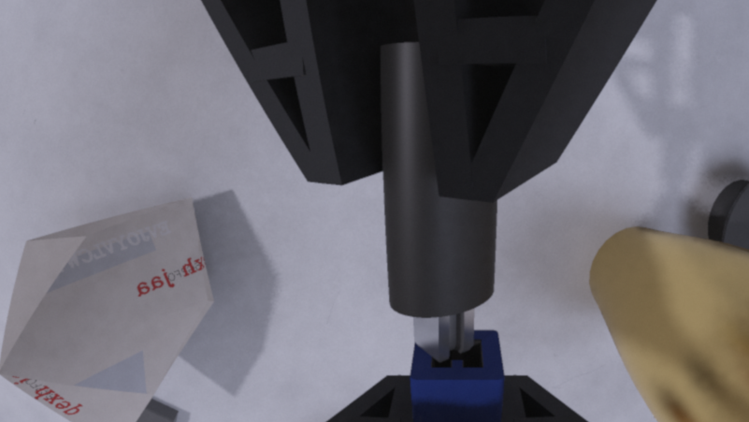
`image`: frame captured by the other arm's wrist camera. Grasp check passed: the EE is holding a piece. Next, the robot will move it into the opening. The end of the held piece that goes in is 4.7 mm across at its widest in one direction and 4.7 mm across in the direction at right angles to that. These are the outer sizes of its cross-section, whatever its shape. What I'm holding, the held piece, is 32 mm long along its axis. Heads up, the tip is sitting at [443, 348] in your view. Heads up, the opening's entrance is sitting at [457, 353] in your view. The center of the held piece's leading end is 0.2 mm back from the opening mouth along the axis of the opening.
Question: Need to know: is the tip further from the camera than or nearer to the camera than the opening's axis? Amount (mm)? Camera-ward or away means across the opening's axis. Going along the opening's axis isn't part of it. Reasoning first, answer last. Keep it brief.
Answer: Tip at [443, 348], opening at [457, 353]
Gap along the axis ≈ 0.2 mm
Pushed straight in, it lands at [443, 349]
Its miss has a component of 3.7 px further from the camera
Scale that way ≈ 5.05 px/mm
Offset = 3.7 / 5.05 = 0.7 mm
Answer: further, 0.7 mm
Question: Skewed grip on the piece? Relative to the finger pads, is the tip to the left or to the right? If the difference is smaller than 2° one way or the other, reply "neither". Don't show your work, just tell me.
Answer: neither
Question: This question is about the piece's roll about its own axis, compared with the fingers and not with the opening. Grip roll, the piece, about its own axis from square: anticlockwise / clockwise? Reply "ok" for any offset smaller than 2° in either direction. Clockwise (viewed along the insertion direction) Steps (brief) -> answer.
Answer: Across its tip, its midline runs from [428, 354] to [457, 342]
Square in the fingers, that would run from [434, 356] to [452, 339]
So it's rolled about 25° clockwise
Answer: clockwise
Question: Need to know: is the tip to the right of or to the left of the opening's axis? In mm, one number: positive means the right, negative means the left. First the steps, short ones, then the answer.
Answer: Tip at [443, 348], opening at [457, 353]
Gap along the axis ≈ 0.2 mm
Pushed straight in, it lands at [443, 349]
Its miss has a component of 13.5 px to the left
Scale that way ≈ 9.0 px/mm
Offset = 13.5 / 9.0 = 1.5 mm
Answer: -1.5
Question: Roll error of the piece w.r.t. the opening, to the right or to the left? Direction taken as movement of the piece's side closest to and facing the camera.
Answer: right
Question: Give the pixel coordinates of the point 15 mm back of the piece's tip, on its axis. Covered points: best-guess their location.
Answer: [442, 218]
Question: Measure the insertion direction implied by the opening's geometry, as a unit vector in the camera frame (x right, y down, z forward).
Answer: [0.00, 0.93, 0.36]
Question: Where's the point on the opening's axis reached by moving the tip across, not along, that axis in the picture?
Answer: [457, 351]
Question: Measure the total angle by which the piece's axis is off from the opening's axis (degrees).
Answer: 1°
